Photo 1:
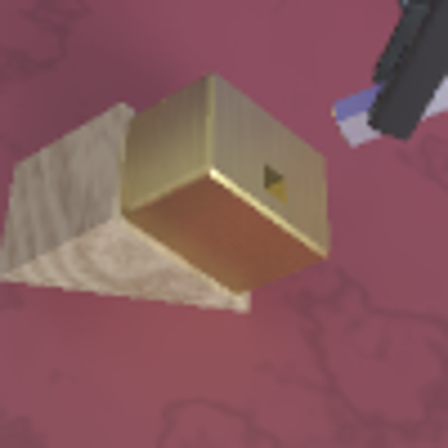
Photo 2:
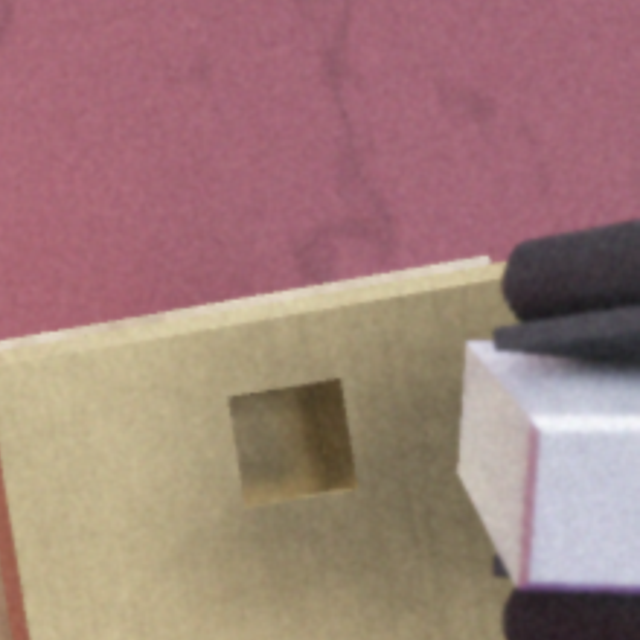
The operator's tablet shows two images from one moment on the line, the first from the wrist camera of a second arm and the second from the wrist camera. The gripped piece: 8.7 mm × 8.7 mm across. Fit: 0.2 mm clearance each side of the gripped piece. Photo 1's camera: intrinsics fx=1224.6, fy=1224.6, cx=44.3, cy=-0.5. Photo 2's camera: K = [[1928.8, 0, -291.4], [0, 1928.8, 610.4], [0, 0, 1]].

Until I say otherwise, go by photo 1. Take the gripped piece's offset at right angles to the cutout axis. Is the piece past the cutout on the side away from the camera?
No

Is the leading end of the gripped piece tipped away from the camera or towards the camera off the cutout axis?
towards

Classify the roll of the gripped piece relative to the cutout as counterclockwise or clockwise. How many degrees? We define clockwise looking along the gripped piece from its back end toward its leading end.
clockwise, 10 degrees

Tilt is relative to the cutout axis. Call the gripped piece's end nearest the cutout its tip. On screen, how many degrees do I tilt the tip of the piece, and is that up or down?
4°, down

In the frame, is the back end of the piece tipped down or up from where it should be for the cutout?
down

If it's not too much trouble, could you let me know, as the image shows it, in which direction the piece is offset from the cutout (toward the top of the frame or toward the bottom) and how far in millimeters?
Toward the top of the frame, 6.0 mm

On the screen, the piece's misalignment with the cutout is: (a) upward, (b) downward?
(a) upward
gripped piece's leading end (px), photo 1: [340, 125]
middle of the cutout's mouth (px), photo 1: [274, 183]
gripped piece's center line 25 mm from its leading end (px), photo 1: [432, 88]
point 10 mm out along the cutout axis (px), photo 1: [303, 169]
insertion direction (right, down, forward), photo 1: [-0.68, 0.47, 0.57]
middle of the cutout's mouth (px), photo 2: [292, 443]
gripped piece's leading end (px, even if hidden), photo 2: [532, 407]
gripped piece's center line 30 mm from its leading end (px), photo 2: [606, 491]
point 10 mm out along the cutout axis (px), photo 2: [326, 438]
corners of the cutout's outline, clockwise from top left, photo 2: [227, 397], [340, 377], [358, 489], [245, 508]
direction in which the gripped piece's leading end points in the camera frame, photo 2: [0.27, -0.24, 0.93]
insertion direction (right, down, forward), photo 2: [0.05, -0.05, 1.00]
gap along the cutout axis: 28.9 mm
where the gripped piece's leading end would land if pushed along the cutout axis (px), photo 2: [396, 426]
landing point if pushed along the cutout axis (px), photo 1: [255, 168]

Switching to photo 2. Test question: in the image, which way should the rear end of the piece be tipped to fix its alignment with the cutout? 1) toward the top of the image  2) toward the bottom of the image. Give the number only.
1

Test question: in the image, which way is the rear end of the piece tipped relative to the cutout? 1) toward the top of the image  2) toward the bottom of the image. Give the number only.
2

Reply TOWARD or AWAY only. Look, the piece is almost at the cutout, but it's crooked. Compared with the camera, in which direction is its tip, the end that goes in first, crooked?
AWAY

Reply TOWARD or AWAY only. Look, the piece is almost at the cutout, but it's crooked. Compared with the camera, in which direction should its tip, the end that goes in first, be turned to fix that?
TOWARD
